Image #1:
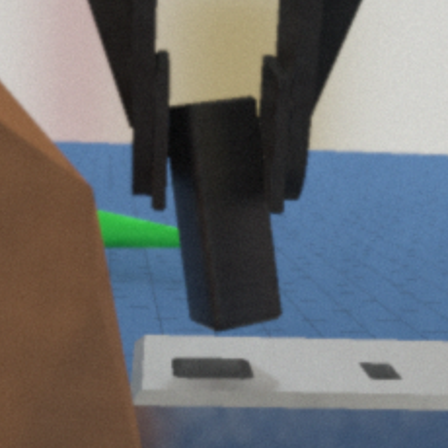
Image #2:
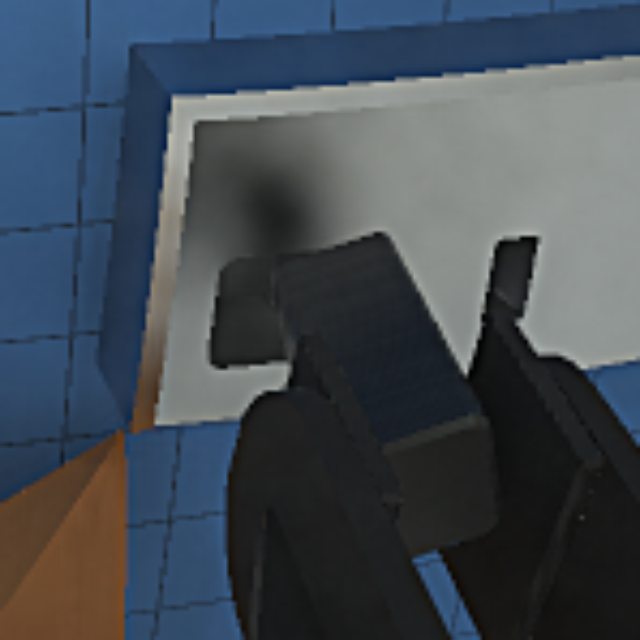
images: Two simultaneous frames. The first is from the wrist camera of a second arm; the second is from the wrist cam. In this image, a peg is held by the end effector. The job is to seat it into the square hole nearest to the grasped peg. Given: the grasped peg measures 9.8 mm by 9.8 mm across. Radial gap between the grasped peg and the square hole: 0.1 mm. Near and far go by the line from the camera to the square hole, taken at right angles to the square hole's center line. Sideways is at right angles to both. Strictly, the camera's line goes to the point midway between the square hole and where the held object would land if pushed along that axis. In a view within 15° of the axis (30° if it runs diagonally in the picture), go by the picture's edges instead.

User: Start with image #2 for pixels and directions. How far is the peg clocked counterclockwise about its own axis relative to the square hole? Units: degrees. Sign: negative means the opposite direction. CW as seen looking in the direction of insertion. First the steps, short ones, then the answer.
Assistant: Across its tip, its midline runs from (284, 316) to (392, 280)
Matched to the square hole, that would run from (283, 300) to (392, 297)
So it's rolled about 19° counterclockwise
So: 19
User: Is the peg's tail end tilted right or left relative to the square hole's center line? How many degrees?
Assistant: left, 7°
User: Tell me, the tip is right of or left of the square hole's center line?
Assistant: right
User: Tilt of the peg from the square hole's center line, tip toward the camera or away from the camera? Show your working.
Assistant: If it were straight, the peg would be seen about 37° from end-on
It's seen about 31° from end-on
Its tail end leans 37 - 31 = 6° toward the camera, so its tip points away from the camera
So: away
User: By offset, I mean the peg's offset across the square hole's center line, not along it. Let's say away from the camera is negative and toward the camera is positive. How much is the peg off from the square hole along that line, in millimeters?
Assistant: +0.8 mm
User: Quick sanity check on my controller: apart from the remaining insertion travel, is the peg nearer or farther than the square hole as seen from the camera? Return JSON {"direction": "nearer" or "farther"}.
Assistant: {"direction": "nearer"}
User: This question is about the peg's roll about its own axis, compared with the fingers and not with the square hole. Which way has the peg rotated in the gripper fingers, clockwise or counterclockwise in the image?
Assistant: Counterclockwise
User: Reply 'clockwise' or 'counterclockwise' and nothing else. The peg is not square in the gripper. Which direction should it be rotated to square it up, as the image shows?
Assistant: clockwise
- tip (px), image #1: (235, 320)
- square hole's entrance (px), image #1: (211, 367)
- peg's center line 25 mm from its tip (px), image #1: (211, 125)
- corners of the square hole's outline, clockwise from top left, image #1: (171, 356), (247, 358), (255, 379), (172, 378)
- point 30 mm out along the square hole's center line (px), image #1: (220, 127)
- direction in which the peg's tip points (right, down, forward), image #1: [0.12, 0.98, 0.13]
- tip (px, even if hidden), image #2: (338, 298)
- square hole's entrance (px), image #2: (272, 310)
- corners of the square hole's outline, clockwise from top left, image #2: (220, 259), (339, 248), (321, 358), (204, 370)
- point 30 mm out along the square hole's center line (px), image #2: (417, 518)
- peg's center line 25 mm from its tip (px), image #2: (414, 473)
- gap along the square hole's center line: 5.4 mm
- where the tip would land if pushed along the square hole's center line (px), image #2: (314, 267)
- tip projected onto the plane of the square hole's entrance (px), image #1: (234, 361)
